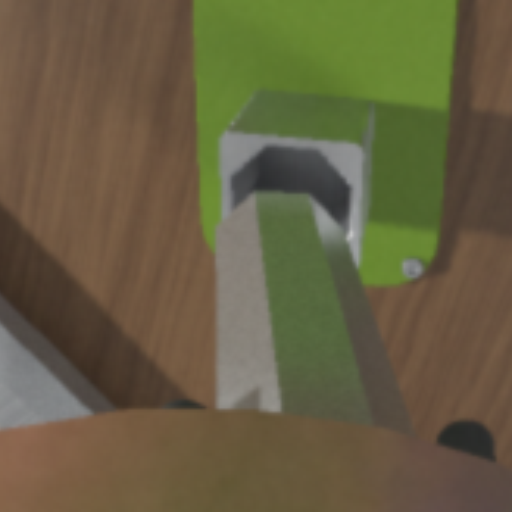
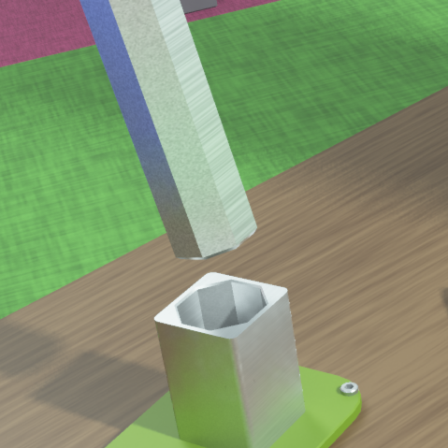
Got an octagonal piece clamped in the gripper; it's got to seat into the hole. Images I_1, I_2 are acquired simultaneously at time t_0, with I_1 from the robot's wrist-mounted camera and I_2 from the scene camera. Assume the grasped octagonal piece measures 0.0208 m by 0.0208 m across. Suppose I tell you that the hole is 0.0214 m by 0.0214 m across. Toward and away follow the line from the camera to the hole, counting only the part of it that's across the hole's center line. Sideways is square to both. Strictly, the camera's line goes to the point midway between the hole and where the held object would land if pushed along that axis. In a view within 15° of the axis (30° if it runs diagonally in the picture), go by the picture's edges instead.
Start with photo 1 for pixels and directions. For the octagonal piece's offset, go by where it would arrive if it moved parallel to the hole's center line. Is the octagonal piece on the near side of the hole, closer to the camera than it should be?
No

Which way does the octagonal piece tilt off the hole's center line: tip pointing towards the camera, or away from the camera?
away

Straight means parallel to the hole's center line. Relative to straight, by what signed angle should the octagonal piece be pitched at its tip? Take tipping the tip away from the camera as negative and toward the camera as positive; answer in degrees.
+5°

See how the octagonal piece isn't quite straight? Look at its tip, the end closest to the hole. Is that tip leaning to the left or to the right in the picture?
Left
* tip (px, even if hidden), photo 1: [280, 251]
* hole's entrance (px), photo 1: [291, 206]
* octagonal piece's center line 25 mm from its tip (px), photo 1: [289, 307]
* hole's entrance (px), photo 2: [220, 304]
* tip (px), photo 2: [215, 240]
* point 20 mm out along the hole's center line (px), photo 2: [208, 233]
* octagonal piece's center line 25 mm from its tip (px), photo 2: [182, 147]
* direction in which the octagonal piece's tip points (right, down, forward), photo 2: [0.31, 0.84, 0.44]
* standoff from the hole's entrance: 17 mm
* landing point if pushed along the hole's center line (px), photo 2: [226, 299]
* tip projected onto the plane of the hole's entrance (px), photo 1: [292, 219]

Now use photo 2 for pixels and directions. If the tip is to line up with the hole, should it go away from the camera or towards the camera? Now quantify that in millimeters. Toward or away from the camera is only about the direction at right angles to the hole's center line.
2 mm towards

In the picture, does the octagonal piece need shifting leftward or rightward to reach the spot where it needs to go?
It needs shifting leftward.

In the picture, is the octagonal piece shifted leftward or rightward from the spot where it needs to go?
It's shifted rightward.
